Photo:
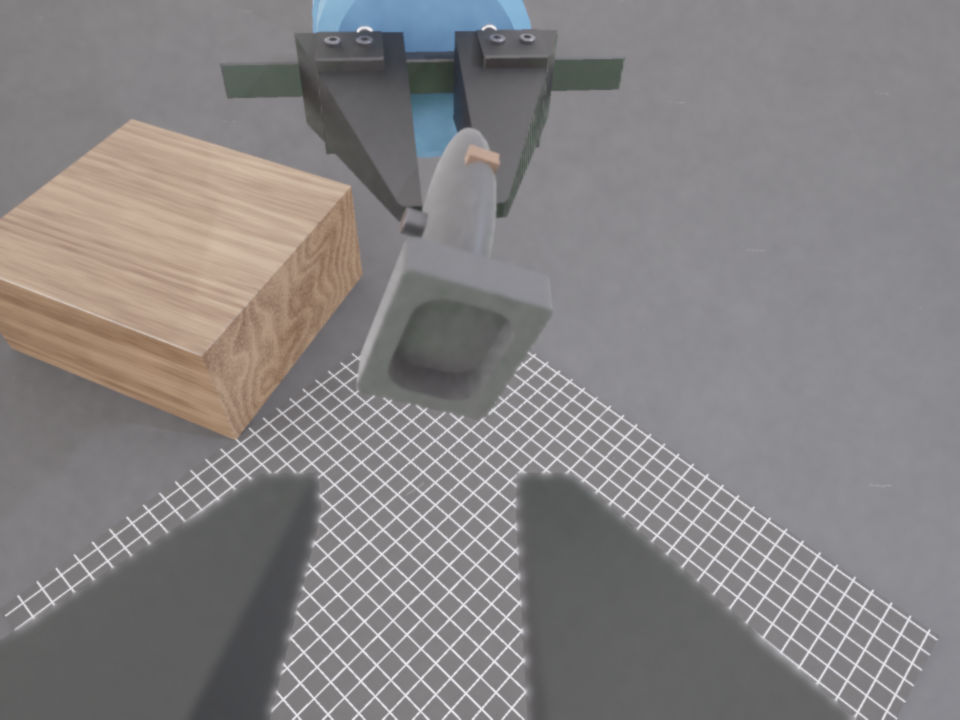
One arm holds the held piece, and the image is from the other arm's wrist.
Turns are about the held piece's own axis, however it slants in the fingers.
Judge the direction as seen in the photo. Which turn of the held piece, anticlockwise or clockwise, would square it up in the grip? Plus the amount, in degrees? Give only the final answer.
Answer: anticlockwise, 18°
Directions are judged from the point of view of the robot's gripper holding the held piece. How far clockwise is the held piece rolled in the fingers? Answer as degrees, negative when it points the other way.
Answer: -18
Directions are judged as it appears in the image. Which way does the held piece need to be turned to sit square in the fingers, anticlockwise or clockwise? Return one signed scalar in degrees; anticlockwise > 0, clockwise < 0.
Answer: +18
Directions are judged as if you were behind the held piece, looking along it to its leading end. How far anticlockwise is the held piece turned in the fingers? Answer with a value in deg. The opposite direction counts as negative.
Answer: +18
